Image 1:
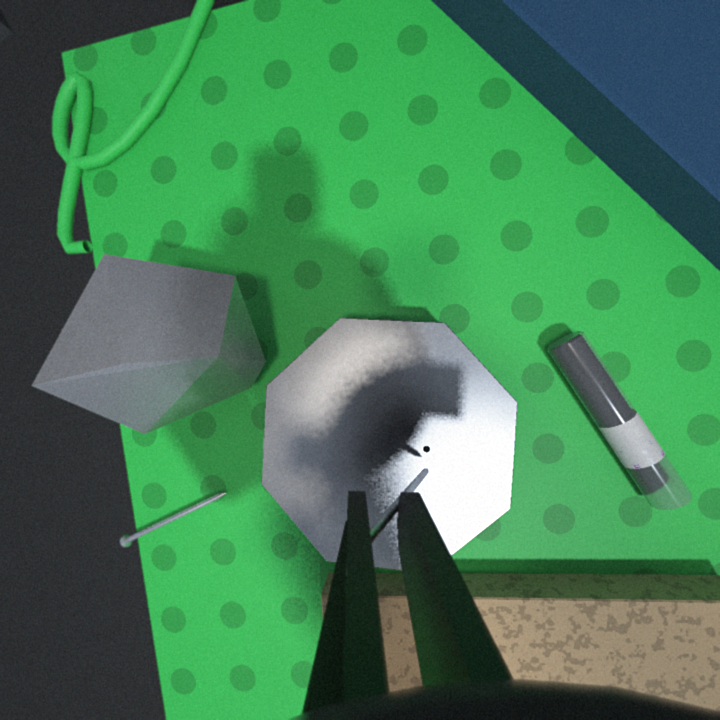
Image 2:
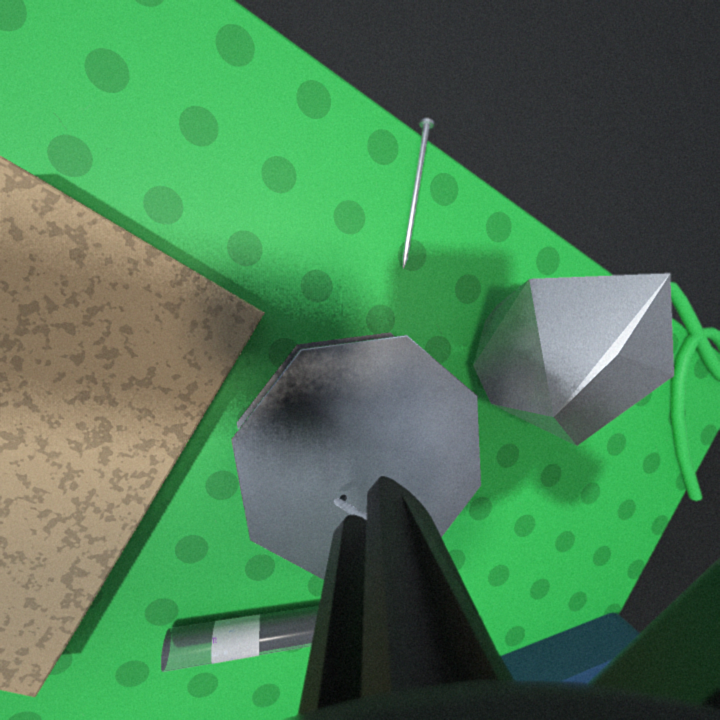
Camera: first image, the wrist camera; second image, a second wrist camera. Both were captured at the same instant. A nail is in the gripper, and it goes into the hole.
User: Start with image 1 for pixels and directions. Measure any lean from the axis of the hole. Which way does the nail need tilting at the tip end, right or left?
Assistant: Left
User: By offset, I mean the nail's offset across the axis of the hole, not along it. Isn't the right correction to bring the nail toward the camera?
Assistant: Yes
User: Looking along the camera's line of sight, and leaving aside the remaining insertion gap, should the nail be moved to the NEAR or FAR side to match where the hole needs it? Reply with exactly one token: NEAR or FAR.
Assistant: NEAR
